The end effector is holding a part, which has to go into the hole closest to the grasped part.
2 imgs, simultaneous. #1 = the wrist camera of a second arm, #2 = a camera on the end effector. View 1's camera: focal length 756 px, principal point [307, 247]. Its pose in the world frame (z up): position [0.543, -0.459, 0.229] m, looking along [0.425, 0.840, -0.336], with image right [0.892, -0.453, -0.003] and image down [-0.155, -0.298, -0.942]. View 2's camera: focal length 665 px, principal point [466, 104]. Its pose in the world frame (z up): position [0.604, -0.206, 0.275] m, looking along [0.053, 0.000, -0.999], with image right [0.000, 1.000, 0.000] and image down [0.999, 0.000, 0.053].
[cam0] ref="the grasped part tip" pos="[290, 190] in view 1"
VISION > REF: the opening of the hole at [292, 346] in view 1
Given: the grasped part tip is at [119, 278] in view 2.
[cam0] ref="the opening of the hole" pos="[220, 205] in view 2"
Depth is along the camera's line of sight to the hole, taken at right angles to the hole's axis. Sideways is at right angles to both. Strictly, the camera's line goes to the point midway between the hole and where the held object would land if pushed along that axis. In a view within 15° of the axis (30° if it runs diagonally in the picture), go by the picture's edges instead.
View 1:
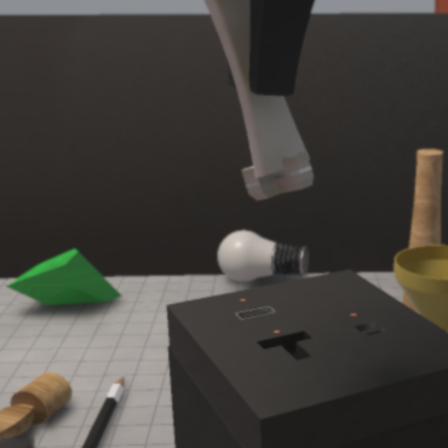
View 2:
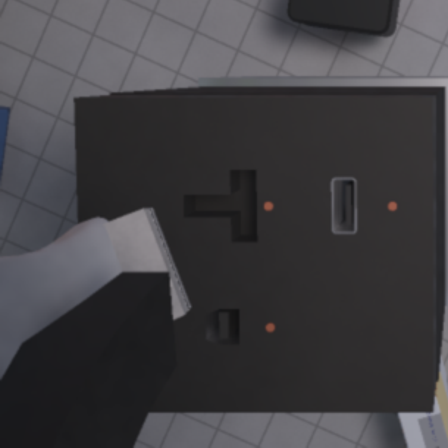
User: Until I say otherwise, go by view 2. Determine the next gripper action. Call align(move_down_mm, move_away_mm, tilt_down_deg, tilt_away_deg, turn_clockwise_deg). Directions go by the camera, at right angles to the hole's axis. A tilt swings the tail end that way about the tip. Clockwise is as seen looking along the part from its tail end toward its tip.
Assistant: align(-2.3, 1.6, 1, 19, 21)
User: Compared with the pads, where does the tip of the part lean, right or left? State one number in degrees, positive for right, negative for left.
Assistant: -16
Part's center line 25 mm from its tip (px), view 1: [265, 108]
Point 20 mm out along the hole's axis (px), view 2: [184, 225]
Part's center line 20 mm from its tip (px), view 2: [84, 296]
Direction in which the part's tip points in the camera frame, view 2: [-0.27, 0.13, 0.95]
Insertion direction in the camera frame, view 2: [0.00, -0.05, 1.00]
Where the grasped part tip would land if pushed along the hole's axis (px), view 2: [231, 210]
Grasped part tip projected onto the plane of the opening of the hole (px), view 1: [291, 342]
